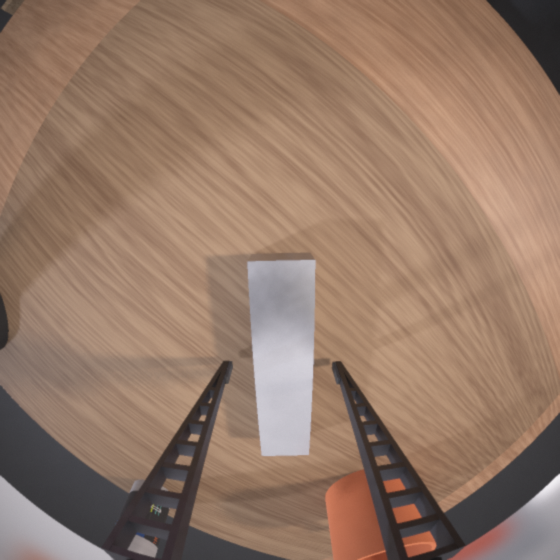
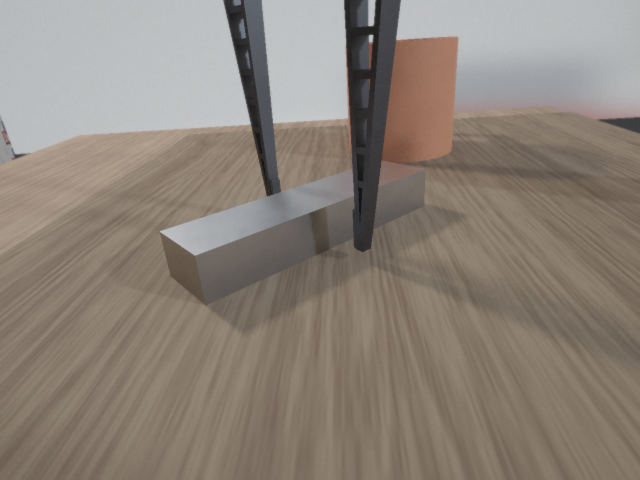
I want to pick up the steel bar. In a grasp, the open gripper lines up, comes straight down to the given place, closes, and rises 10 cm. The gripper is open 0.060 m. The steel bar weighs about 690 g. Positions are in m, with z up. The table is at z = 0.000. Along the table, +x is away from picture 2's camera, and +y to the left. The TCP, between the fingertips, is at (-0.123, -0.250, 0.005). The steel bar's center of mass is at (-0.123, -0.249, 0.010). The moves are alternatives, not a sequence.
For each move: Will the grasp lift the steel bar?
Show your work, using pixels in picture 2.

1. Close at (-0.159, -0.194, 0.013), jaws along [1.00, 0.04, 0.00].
Open fingertips: (189, 225) and (147, 295)
Their height above the table: 0.013 m
Way in: clear.
The fingers overlap it by 0.008 m from their tips.
They meet a corner or a slope.
That's too steep for friction to hold.
Answer: No

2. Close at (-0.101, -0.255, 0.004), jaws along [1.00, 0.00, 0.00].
Open fingertips: (324, 193) and (325, 235)
Their height above the table: 0.004 m
Way in: a finger hits the steel bar at (327, 202).
Answer: No

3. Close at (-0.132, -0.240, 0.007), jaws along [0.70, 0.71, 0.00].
Open fingertips: (253, 217) and (340, 249)
Their height above the table: 0.007 m
Way in: clear.
The fingers overlap it by 0.014 m from their tips.
Width at the pads: 0.032 m
Once gripped, the pads press on it head-on.
Weight: about 690 g
Center of mass: (312, 216), 0.013 m horizontally from the middle of where it's gripped
The pads can hold that.
Answer: Yes

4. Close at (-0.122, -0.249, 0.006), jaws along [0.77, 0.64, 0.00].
Open fingertips: (277, 210) and (356, 243)
Their height above the table: 0.006 m
Way in: clear.
The fingers overlap it by 0.015 m from their tips.
Width at the pads: 0.031 m
Once gripped, the pads press on it head-on.
Weight: about 690 g
Center of mass: (312, 216), 0.001 m horizontally from the middle of where it's gripped
The pads can hold that.
Answer: Yes

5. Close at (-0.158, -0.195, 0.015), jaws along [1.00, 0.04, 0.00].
Open fingertips: (192, 219) and (151, 287)
Their height above the table: 0.015 m
Way in: clear.
The fingers overlap it by 0.006 m from their tips.
They meet a corner or a slope.
That's too steep for friction to hold.
Answer: No

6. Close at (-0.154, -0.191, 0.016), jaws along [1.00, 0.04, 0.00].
Open fingertips: (185, 214) and (144, 278)
Their height above the table: 0.016 m
Way in: clear.
The fingers overlap it by 0.005 m from their tips.
They meet a corner or a slope.
That's too steep for friction to hold.
Answer: No

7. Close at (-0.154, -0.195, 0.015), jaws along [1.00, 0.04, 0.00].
Open fingertips: (193, 216) and (154, 280)
Their height above the table: 0.015 m
Way in: clear.
The fingers overlap it by 0.006 m from their tips.
They meet a corner or a slope.
That's too steep for friction to hold.
Answer: No
